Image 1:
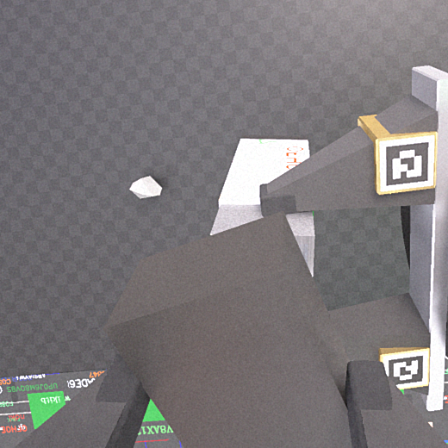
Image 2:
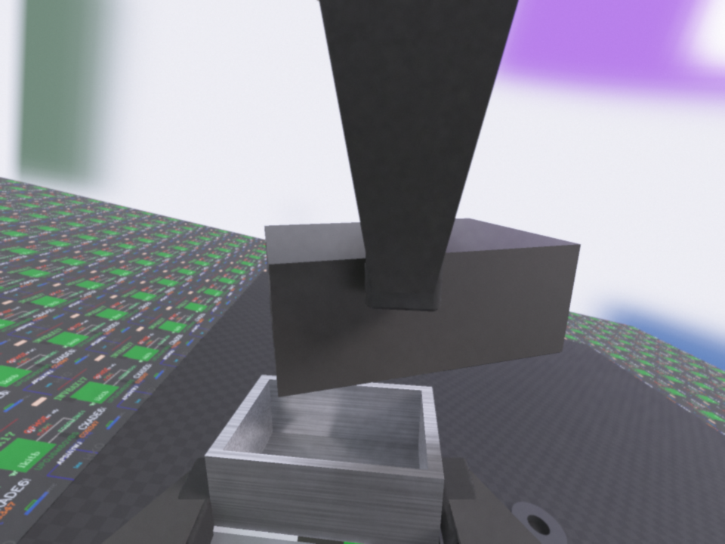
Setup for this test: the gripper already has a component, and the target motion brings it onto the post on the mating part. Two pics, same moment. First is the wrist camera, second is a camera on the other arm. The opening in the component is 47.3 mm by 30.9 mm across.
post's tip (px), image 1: (262, 301)
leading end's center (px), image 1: (255, 320)
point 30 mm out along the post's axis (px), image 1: (253, 394)
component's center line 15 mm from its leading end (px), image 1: (249, 376)
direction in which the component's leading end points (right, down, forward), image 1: [0.00, -0.34, 0.94]
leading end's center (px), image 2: (398, 330)
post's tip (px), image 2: (334, 416)
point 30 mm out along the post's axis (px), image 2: (333, 290)
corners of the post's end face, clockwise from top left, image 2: (261, 374), (431, 387), (444, 479), (204, 455)
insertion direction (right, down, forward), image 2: [-0.01, 0.96, 0.26]
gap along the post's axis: 2.2 cm
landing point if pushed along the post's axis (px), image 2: (394, 420)
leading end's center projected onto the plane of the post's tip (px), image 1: (261, 262)
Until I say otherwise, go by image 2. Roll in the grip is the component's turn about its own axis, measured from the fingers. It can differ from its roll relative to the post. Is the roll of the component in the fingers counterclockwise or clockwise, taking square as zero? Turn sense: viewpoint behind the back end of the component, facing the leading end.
counterclockwise
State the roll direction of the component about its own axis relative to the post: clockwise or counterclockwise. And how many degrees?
22° counterclockwise
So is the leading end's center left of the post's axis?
no
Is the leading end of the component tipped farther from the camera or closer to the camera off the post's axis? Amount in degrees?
1° farther
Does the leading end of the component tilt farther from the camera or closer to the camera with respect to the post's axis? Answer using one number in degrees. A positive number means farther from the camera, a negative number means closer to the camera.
1
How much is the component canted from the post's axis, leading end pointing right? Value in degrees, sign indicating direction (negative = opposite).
0
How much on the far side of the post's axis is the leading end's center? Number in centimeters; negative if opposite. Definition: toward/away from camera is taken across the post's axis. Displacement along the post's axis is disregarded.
-0.1
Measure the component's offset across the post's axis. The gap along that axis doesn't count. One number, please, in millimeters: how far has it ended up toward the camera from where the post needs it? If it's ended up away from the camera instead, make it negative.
+1 mm
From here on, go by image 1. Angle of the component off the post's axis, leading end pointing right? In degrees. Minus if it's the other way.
-1
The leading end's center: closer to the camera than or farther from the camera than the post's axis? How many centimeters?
1.3 cm closer
